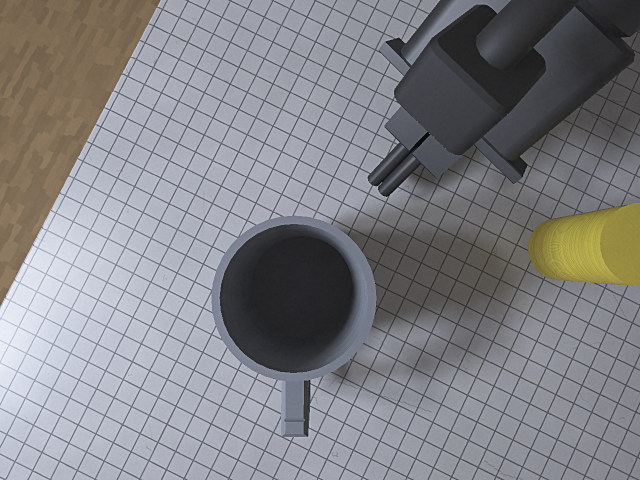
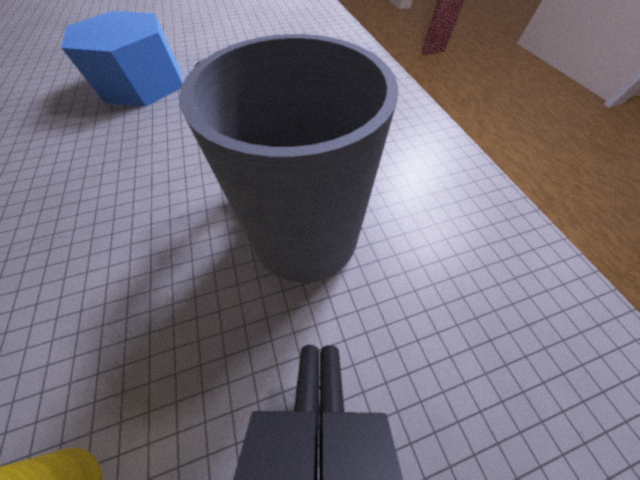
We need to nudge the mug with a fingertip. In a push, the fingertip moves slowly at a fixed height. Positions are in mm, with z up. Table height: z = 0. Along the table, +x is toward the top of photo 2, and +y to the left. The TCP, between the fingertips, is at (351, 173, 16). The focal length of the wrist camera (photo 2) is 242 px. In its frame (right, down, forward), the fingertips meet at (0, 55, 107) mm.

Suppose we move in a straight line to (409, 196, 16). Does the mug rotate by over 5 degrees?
Yes.

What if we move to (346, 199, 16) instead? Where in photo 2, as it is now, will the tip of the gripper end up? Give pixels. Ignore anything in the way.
(259, 376)
